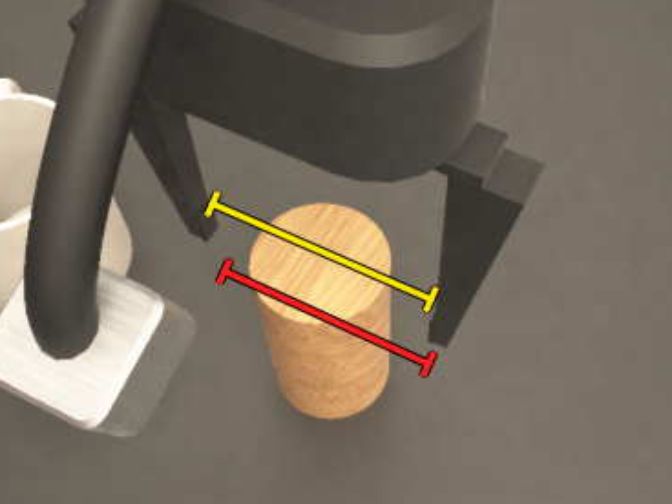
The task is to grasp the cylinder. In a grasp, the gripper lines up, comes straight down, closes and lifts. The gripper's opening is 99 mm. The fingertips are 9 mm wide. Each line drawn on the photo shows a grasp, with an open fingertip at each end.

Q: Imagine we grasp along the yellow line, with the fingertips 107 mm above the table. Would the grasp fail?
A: Yes
